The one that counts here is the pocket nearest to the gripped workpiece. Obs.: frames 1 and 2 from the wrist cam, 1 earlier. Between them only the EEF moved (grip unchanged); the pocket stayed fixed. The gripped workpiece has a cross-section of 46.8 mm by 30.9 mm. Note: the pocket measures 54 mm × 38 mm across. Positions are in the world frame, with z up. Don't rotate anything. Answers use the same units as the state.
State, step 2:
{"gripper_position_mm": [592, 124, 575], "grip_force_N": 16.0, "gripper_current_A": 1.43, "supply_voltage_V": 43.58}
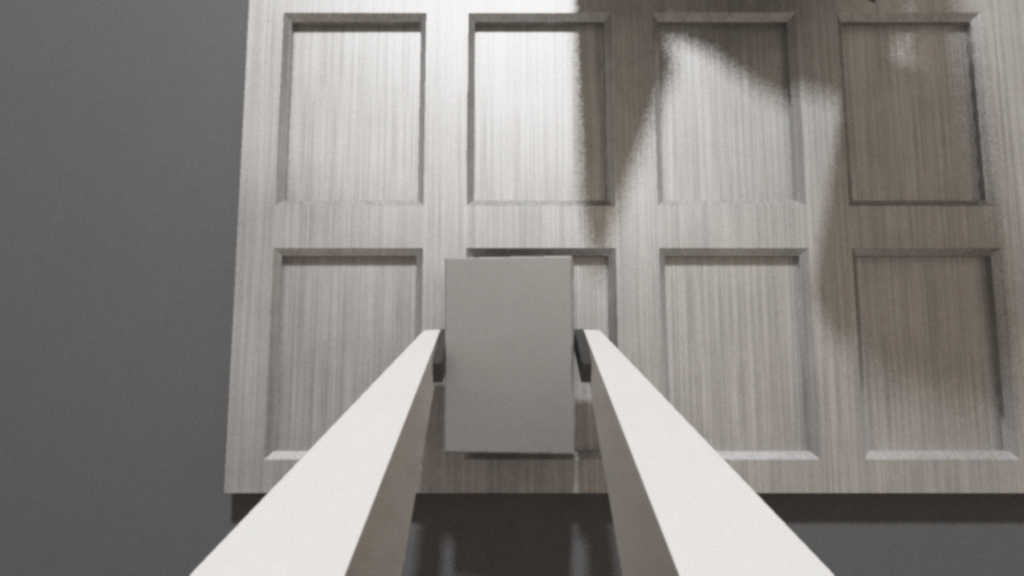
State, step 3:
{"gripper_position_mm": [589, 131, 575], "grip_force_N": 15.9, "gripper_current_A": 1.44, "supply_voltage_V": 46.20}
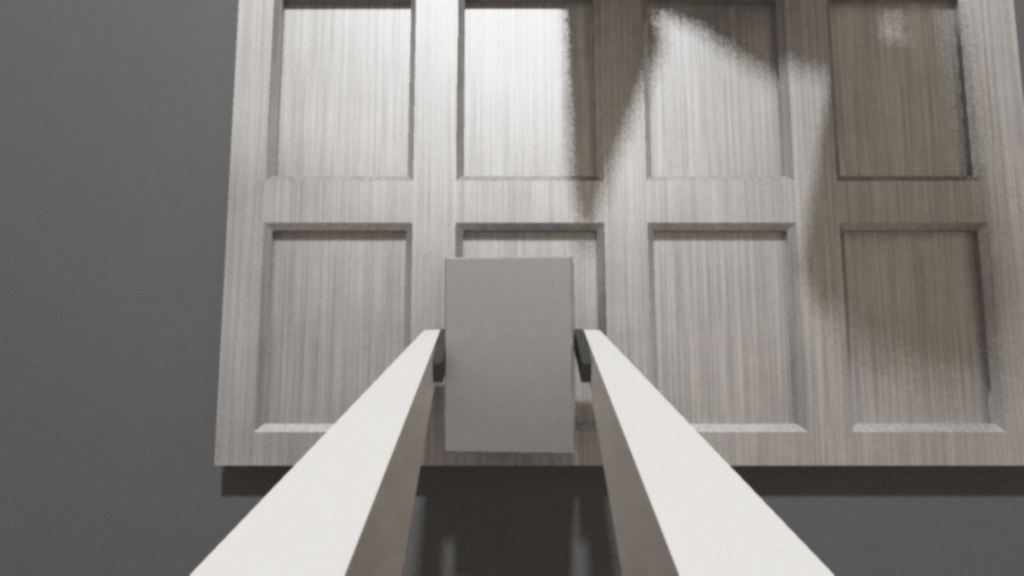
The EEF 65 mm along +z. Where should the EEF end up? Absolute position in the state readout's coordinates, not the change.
[589, 131, 640]

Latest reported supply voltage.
46.20 V
